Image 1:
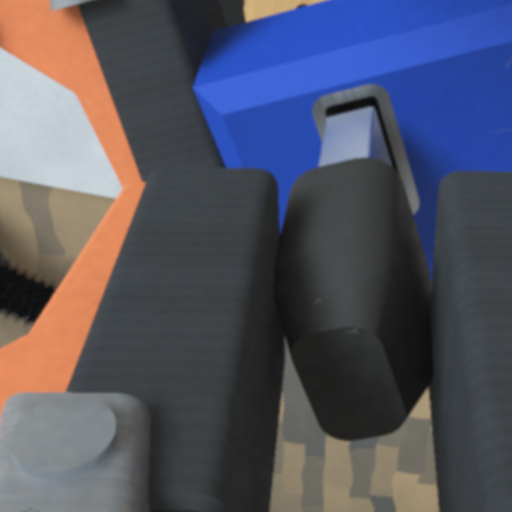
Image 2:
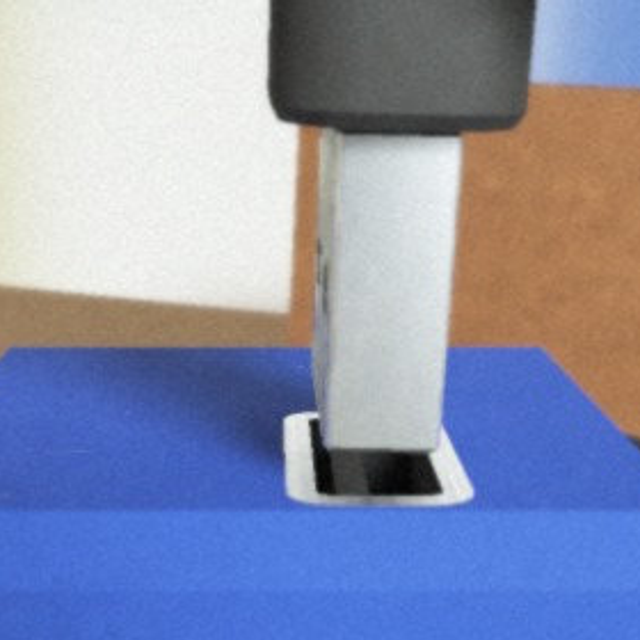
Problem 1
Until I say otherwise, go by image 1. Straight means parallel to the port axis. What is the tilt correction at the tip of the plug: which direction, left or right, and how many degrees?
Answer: Left, 2°
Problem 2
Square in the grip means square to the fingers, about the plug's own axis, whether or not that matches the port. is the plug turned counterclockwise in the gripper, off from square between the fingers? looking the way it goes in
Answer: yes
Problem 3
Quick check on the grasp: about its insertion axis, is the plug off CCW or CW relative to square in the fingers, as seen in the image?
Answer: CCW
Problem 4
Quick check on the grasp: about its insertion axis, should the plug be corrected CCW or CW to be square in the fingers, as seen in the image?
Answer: CW
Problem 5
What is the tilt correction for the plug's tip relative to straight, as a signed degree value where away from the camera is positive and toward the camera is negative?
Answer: -2°
